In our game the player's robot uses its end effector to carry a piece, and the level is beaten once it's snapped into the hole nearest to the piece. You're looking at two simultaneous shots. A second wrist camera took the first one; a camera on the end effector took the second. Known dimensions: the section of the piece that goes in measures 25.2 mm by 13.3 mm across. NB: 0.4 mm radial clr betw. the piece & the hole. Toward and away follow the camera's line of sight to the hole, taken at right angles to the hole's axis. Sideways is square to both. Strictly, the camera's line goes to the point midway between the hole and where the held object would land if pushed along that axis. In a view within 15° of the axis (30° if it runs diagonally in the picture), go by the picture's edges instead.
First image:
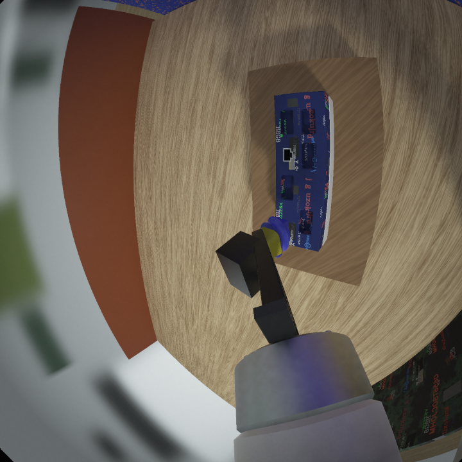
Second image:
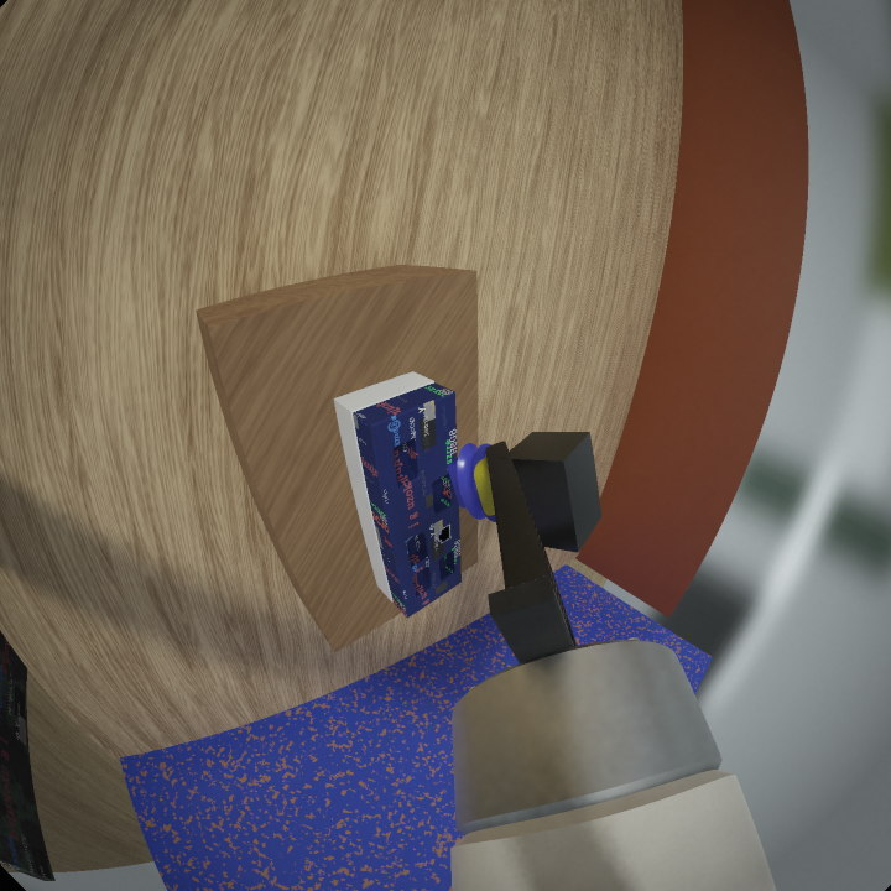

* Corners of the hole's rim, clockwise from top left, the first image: (299, 209), (312, 211), (310, 234), (298, 232)
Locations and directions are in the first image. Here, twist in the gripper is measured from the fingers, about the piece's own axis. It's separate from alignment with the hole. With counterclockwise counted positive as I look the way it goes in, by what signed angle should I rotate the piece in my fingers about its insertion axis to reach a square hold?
10°
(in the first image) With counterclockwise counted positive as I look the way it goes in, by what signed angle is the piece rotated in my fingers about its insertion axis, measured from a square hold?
-10°
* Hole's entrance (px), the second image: (407, 463)
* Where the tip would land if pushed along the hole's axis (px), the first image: (295, 220)
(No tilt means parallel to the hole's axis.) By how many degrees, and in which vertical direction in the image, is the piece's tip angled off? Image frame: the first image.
19° up
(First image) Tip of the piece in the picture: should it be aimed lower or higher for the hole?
lower
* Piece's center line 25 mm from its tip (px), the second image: (500, 484)
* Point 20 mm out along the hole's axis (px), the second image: (429, 480)
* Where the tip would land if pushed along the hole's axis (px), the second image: (424, 456)
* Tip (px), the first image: (283, 228)
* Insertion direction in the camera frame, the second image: [-0.65, -0.37, 0.66]
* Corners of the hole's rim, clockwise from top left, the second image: (393, 448), (415, 438), (419, 477), (399, 487)
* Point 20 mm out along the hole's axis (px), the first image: (299, 228)
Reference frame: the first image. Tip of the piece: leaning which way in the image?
Right
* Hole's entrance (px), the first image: (305, 222)
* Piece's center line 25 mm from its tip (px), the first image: (267, 244)
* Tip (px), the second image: (460, 480)
